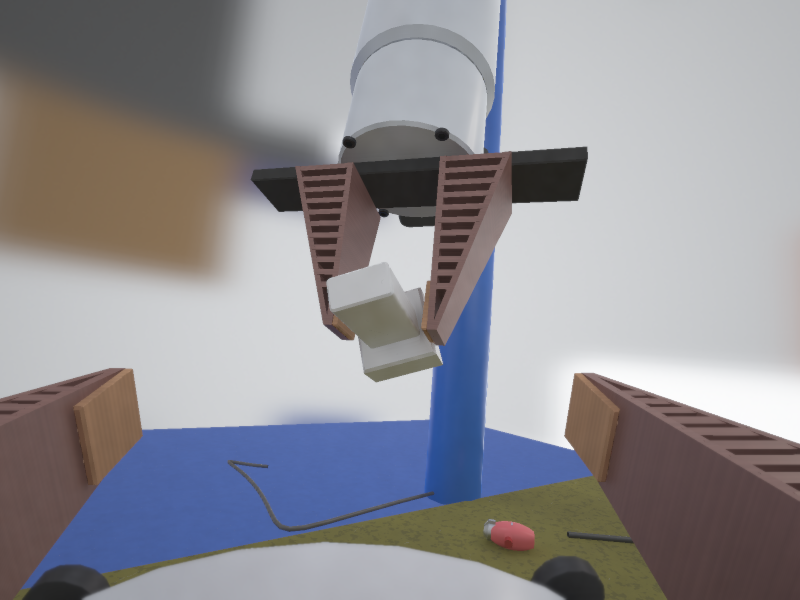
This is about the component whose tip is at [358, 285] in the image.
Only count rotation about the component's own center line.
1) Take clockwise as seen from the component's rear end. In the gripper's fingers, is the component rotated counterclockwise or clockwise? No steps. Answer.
Clockwise

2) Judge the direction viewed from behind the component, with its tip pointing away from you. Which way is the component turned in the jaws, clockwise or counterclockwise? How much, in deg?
Clockwise, 19°

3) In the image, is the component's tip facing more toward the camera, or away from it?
Toward
